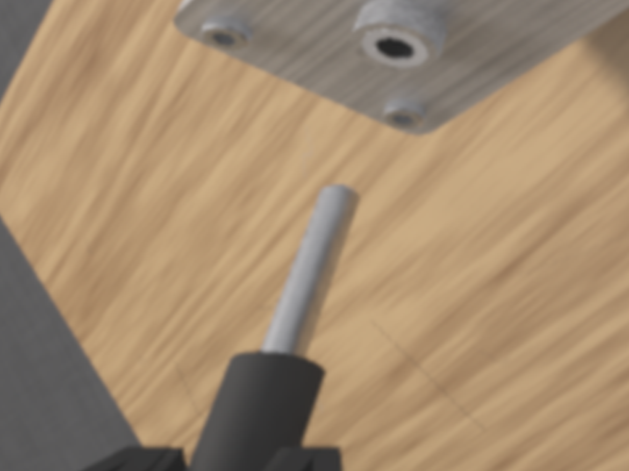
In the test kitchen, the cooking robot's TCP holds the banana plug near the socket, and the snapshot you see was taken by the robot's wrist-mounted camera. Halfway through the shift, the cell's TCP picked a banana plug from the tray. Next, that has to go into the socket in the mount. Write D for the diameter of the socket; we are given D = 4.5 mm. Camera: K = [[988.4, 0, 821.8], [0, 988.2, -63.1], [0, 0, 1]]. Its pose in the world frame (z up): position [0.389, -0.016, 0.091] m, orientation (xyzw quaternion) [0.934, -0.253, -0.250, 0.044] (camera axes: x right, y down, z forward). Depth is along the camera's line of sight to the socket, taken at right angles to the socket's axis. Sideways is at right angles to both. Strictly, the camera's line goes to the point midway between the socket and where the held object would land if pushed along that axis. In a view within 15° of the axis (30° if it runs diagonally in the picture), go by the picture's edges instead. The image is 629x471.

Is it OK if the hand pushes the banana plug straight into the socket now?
Yes. It's lined up and straight, so slide it straight in.

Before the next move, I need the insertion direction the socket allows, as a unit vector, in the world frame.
[0.00, 0.67, -0.74]

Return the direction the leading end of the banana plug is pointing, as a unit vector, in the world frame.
[0.00, 0.67, -0.74]

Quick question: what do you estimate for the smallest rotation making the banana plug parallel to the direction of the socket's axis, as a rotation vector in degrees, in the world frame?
[0, 0, 0]
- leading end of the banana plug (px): (342, 190)
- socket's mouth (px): (395, 48)
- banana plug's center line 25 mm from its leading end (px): (248, 449)
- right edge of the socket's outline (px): (414, 53)
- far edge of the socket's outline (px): (391, 58)
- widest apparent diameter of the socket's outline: 41 px
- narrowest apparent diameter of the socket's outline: 21 px
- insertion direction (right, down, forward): [0.00, -0.74, 0.68]
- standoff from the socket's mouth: 18.4 mm
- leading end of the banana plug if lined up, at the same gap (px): (343, 190)
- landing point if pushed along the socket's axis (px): (393, 48)
